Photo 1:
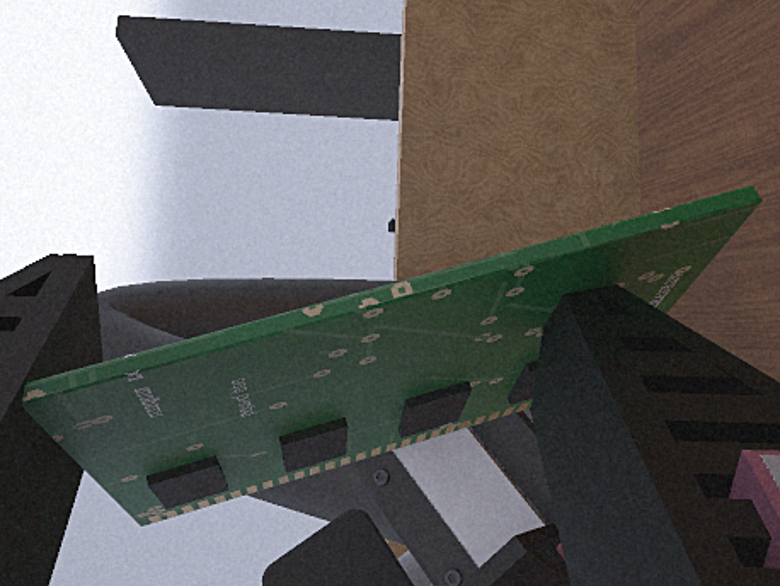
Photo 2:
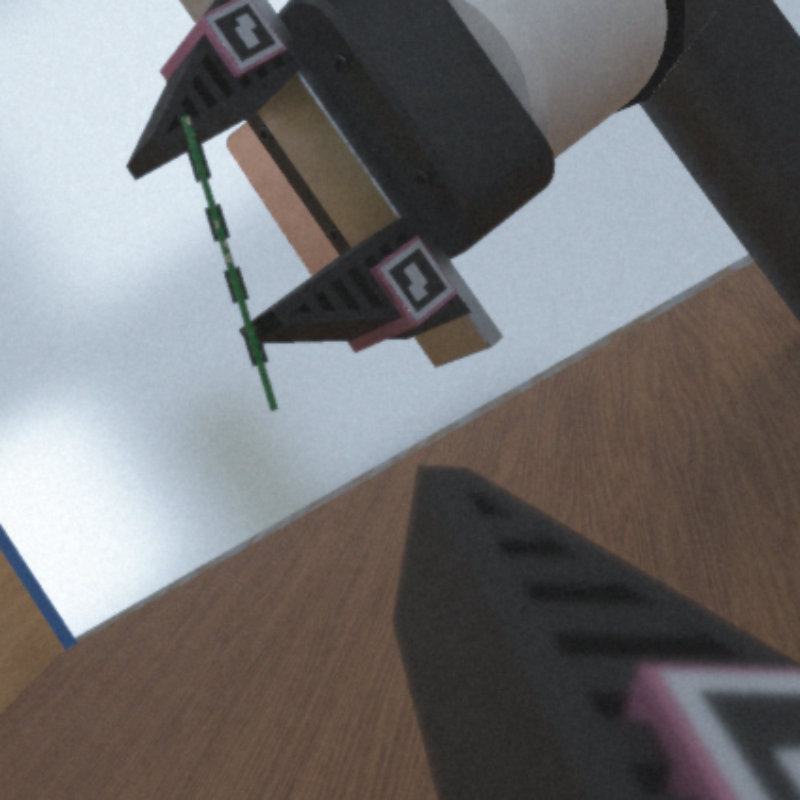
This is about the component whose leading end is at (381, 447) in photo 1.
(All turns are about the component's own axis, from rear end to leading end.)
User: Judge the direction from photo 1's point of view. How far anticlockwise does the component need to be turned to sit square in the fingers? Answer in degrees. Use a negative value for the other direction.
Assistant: -17.6

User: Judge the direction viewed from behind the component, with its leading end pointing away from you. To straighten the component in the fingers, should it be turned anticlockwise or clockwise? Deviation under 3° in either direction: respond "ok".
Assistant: Clockwise

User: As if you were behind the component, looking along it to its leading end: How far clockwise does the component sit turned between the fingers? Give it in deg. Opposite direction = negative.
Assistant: -17.6
